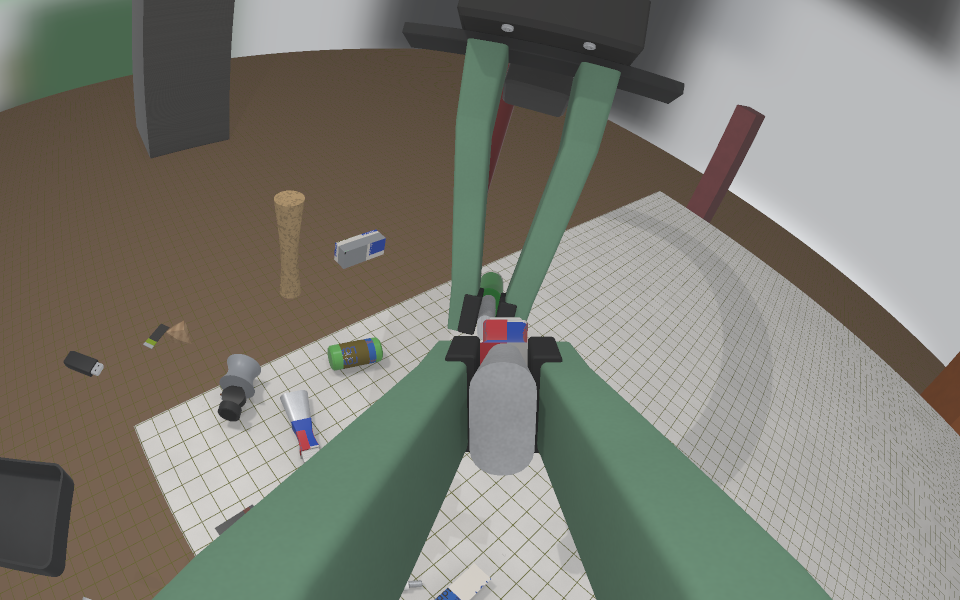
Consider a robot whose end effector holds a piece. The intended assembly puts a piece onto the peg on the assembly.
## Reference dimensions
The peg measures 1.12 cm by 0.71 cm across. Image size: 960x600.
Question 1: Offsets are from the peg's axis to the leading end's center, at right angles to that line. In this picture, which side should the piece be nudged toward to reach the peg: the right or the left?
It should be nudged toward the left.

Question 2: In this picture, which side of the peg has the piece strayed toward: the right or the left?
It has strayed toward the right.

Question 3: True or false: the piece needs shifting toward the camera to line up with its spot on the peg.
False

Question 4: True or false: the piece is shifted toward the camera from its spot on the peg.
True

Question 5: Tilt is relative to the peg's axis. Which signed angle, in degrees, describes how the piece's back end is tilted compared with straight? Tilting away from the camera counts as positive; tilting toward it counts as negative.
-5.2°

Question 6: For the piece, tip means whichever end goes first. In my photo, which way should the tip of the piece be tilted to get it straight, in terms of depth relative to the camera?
Toward the camera
